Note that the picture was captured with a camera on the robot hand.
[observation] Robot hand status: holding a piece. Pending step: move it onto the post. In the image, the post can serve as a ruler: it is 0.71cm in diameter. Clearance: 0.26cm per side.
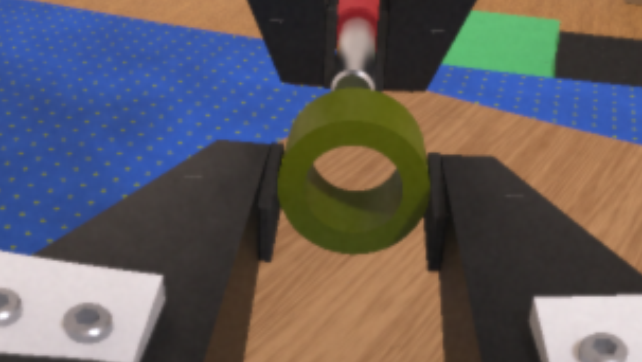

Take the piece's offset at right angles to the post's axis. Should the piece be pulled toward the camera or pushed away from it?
pulled

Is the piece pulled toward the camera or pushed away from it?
pushed

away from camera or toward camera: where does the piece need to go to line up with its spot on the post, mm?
toward camera, 1.2 mm

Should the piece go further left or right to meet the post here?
left

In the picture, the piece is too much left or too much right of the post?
Too much right

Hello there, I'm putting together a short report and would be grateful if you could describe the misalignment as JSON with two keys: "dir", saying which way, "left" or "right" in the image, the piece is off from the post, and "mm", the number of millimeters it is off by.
{"dir": "right", "mm": 1.1}
